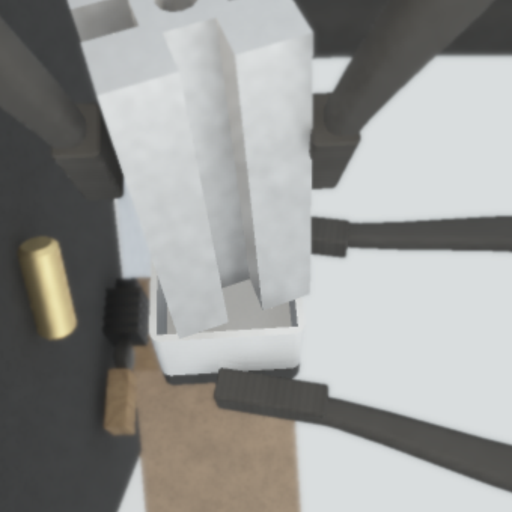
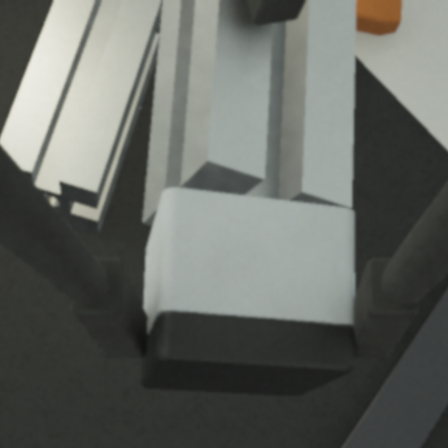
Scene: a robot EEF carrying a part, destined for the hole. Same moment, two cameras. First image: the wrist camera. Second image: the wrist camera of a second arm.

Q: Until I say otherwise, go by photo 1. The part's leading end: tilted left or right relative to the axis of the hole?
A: right
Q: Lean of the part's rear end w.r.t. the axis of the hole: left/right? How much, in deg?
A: left, 2 degrees
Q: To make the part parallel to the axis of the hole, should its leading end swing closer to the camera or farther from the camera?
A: farther
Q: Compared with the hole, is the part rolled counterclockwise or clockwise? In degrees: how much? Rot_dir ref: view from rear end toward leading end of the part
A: counterclockwise, 16 degrees
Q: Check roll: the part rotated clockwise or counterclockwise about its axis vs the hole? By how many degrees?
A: counterclockwise, 16 degrees
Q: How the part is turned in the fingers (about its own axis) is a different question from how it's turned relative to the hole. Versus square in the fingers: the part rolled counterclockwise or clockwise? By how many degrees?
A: counterclockwise, 16 degrees
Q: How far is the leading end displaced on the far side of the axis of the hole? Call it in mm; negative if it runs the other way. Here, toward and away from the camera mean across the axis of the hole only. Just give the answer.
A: 0.0
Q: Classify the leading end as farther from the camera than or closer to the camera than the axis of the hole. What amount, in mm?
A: 0.0 mm
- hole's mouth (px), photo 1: (224, 268)
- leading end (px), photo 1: (224, 260)
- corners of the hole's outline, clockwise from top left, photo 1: (158, 215), (285, 208), (298, 326), (156, 335)
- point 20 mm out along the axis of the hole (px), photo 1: (219, 222)
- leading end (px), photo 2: (242, 215)
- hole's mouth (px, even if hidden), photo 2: (242, 233)
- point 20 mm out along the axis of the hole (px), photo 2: (244, 137)
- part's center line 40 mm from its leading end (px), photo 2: (253, 37)
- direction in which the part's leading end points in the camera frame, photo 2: [-0.05, 0.97, -0.22]
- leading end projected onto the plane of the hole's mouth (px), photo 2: (242, 233)
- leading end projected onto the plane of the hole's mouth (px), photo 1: (224, 268)
